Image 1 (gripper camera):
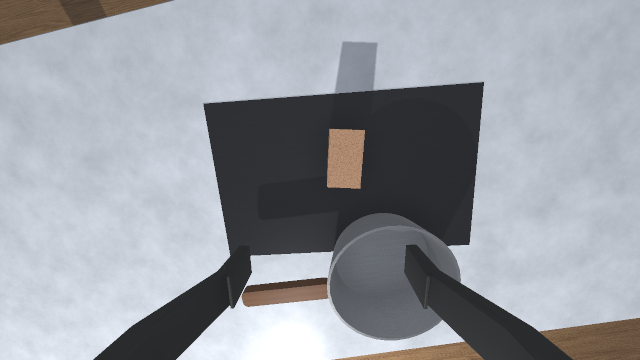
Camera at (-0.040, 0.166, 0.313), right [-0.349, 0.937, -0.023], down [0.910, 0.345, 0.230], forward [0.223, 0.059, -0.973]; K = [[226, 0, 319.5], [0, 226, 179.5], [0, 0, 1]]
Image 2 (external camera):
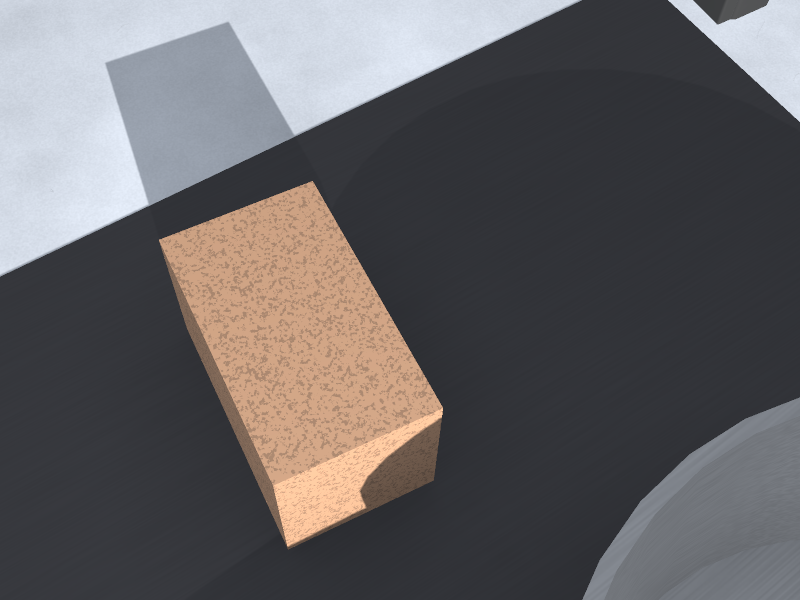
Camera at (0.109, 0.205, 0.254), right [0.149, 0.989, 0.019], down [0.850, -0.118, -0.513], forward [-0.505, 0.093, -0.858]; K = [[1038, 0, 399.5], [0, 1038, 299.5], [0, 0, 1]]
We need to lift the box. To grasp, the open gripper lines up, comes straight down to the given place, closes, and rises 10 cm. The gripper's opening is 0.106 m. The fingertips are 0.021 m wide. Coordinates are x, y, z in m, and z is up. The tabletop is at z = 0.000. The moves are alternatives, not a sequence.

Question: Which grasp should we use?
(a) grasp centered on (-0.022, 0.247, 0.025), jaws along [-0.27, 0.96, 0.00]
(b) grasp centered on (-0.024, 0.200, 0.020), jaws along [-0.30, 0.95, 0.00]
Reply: (b)

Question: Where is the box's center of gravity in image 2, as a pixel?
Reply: (300, 363)

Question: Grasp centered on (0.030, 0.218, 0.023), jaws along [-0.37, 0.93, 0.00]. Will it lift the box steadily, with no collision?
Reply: No

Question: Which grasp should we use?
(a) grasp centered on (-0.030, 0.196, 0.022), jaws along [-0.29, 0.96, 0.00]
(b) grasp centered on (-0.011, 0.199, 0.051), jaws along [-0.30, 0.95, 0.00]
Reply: (a)

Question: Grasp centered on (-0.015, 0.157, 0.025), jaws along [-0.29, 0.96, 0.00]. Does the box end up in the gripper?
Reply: No

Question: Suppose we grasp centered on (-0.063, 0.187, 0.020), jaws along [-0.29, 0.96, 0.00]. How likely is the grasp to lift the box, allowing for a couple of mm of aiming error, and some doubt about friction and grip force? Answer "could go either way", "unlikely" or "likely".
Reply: unlikely

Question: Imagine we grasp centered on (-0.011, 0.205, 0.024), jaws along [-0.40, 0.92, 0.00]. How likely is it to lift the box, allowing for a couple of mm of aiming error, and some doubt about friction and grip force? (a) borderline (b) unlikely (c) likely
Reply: c
